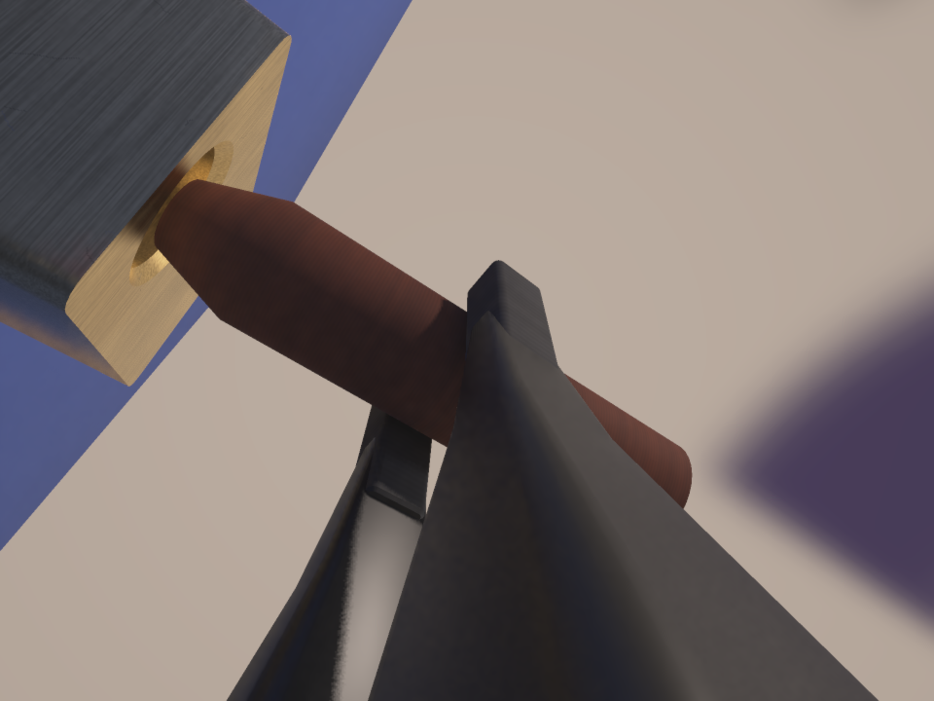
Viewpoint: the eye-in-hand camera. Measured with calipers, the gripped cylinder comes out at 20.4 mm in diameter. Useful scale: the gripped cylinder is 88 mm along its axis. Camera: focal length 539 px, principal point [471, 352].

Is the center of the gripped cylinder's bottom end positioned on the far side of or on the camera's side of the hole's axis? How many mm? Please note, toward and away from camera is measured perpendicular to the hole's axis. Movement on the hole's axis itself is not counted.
camera's side, 6 mm
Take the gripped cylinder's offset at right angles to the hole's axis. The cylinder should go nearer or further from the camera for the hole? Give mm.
Further, 6 mm.
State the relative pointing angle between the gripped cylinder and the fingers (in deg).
85°
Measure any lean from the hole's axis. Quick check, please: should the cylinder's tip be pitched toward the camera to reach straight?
Yes
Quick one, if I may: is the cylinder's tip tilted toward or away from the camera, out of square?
Away
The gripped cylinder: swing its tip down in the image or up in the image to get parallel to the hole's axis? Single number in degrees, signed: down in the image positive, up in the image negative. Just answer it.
-1
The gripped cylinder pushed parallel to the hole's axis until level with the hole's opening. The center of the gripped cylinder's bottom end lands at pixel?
[174, 211]
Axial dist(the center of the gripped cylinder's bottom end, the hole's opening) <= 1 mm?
yes
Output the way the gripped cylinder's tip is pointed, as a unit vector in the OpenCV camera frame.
[-0.83, -0.51, -0.21]
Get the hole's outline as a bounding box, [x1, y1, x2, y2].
[138, 152, 226, 275]
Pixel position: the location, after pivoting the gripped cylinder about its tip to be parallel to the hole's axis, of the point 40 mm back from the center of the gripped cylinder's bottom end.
[410, 358]
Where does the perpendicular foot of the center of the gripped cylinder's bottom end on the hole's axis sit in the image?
[189, 217]
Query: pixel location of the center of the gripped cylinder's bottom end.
[180, 214]
